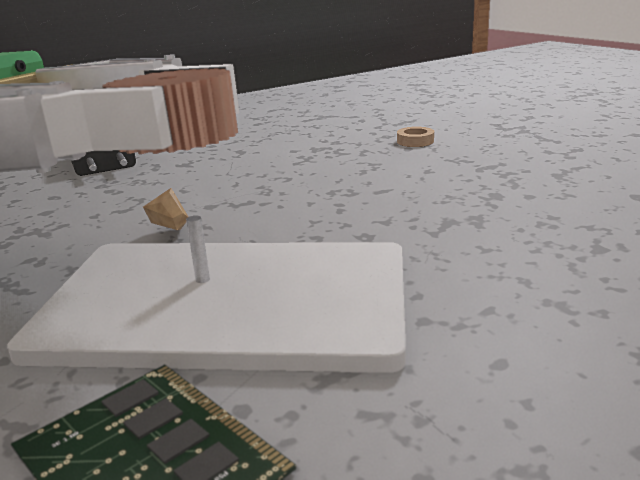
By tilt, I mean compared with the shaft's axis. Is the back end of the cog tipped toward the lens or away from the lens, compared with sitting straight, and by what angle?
Away from the lens, 3°

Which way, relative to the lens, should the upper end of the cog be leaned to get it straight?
Toward the lens

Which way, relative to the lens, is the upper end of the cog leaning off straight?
Away from the lens

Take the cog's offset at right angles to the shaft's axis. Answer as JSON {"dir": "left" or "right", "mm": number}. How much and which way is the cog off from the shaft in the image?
{"dir": "left", "mm": 1.5}
